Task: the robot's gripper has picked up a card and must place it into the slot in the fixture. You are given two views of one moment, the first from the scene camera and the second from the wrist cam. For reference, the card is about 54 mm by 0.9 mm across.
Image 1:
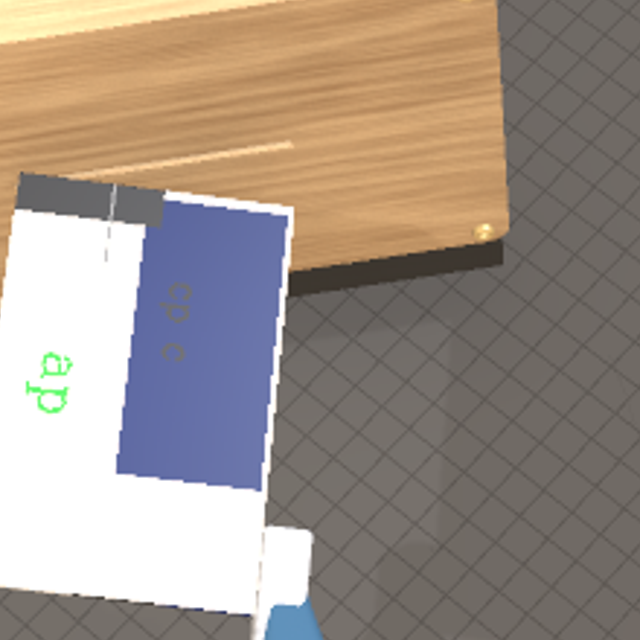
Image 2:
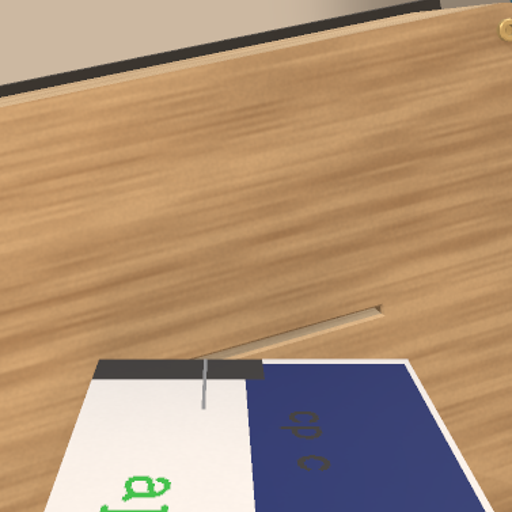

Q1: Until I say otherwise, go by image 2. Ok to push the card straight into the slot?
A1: No. Swing the card's tail end 12 degrees right, pivoting on its tip. Turn it 11 degrees counterclockwise, as seen from its tail end. Then guide it straight in.
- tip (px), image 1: (157, 190)
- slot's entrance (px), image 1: (153, 164)
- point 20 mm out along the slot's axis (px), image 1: (164, 254)
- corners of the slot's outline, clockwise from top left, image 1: (20, 183), (285, 143), (286, 146), (21, 186)
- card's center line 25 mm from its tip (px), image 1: (144, 304)
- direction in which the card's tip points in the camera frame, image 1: [0.07, -0.90, 0.44]
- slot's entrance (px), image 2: (244, 349)
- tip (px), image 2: (253, 361)
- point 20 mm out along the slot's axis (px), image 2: (274, 394)
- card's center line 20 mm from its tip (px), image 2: (258, 415)
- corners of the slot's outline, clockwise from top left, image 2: (100, 387), (376, 308), (378, 315), (101, 395)
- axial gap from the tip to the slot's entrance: 6 mm
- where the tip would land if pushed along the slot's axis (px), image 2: (245, 350)
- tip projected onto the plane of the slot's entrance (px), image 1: (154, 164)
